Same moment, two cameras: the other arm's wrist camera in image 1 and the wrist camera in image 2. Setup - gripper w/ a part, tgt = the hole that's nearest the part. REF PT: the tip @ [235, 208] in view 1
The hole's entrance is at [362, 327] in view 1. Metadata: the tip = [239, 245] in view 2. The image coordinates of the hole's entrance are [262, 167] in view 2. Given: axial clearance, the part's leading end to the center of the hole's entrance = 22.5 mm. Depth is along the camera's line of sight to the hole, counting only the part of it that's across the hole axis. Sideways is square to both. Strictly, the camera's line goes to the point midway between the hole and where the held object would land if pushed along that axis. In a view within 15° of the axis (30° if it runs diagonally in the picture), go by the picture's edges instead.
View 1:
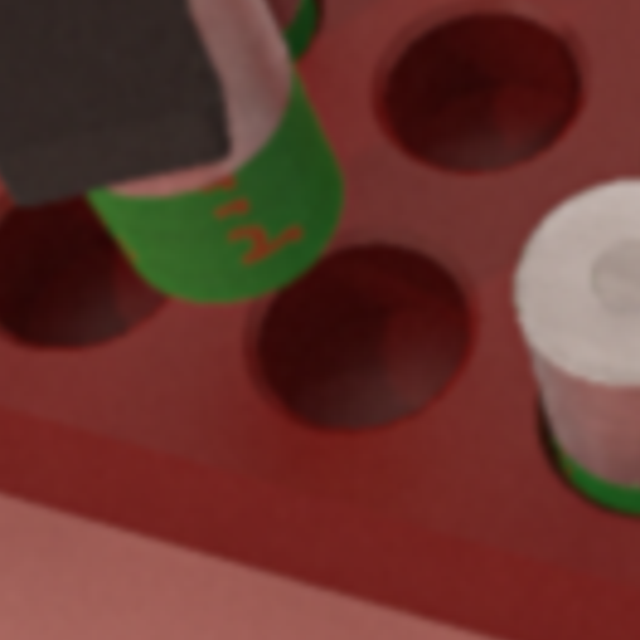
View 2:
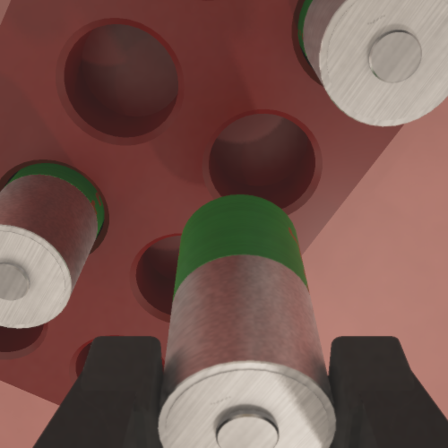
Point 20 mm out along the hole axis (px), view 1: [326, 243]
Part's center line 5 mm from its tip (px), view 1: [222, 185]
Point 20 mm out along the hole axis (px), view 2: [266, 202]
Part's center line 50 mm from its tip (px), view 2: [247, 430]
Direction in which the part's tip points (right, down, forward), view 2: [-0.01, -0.47, 0.88]
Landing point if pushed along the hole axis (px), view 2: [238, 201]
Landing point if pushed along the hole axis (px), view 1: [281, 304]
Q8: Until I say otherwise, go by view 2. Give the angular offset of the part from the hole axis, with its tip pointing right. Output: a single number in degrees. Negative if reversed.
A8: -1
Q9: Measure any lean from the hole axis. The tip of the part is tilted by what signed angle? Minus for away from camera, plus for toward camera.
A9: +2°
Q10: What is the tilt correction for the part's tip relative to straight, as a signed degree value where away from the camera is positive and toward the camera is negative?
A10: +2°
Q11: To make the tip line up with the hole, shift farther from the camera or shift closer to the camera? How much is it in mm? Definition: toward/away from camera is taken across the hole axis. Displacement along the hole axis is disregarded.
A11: Closer, 9.0 mm
